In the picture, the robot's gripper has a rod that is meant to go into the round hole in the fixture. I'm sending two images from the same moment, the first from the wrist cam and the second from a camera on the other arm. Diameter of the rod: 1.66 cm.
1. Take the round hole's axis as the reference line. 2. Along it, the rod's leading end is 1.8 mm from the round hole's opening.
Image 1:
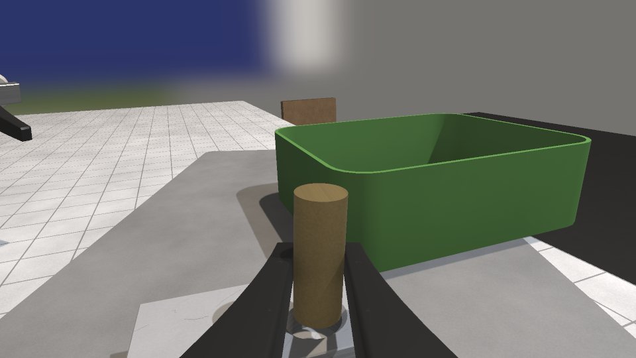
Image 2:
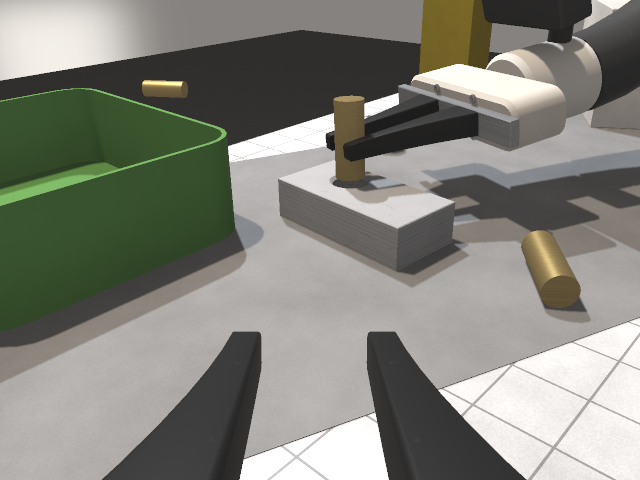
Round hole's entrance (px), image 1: (313, 314)
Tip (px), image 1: (317, 311)
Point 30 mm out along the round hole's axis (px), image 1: (310, 236)
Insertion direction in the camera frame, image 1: [0.03, 0.95, 0.32]
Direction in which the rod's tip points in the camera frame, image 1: [-0.03, 0.95, 0.32]
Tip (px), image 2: (350, 176)
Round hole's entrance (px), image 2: (350, 180)
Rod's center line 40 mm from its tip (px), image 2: (349, 105)
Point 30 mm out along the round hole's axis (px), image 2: (350, 129)
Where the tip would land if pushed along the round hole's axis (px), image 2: (350, 179)
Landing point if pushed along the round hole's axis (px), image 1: (317, 316)
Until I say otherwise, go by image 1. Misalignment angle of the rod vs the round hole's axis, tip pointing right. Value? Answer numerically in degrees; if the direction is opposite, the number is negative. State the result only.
-3
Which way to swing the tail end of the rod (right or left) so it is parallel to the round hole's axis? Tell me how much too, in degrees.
Left, 3°
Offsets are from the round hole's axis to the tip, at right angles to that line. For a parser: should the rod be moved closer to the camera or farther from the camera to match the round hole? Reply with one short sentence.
It should be moved farther from the camera.
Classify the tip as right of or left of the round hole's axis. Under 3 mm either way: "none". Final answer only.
none
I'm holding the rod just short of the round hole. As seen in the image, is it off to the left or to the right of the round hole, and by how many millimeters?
To the right, 1.5 mm
